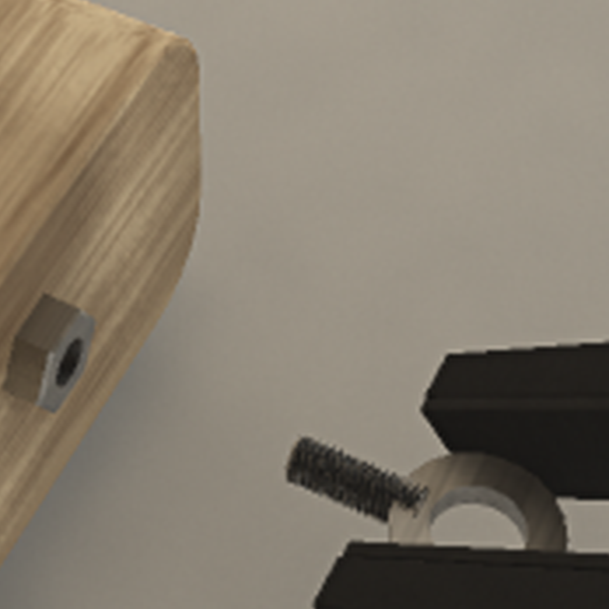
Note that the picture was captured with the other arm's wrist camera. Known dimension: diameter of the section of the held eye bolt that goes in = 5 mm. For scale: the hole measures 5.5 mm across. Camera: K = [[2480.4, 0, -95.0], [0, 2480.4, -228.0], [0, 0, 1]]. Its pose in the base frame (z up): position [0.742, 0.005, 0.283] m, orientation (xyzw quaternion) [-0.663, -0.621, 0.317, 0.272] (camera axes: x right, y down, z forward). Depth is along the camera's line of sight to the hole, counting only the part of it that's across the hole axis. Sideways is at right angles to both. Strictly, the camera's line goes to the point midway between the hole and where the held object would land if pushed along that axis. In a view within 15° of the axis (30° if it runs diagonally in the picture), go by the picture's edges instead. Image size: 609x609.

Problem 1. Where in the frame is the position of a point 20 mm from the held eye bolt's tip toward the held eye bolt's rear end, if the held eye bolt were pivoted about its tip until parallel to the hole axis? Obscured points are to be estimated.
(488, 545)

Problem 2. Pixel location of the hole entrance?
(69, 362)

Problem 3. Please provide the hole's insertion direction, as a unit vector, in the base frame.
[-0.55, -0.83, 0.00]

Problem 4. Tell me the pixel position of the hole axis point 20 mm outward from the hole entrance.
(246, 443)

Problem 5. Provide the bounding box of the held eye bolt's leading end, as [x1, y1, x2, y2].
[284, 433, 304, 480]

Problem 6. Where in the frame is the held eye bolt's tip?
(294, 457)

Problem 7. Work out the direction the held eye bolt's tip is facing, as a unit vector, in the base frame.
[-0.54, -0.84, -0.01]

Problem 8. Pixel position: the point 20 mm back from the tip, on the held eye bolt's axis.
(490, 542)

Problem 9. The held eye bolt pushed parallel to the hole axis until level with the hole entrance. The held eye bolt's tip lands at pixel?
(68, 354)

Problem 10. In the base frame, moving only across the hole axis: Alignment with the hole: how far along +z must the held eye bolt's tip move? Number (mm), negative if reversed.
-1

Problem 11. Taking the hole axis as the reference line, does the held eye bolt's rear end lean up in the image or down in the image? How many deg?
Up, 0.9°

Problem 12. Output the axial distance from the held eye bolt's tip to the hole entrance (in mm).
25 mm
